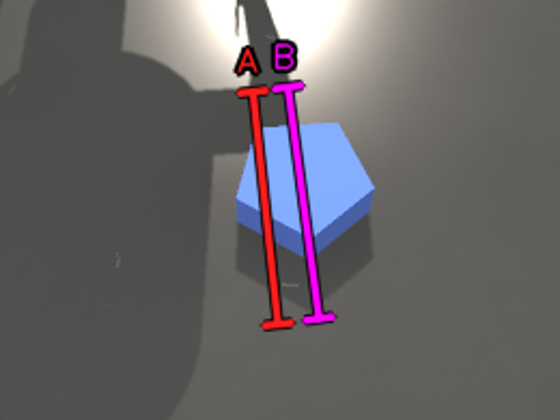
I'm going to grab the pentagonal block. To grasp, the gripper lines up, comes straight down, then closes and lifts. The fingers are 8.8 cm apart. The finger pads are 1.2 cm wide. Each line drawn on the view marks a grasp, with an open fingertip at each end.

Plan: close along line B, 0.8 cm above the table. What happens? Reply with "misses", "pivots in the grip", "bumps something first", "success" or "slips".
success
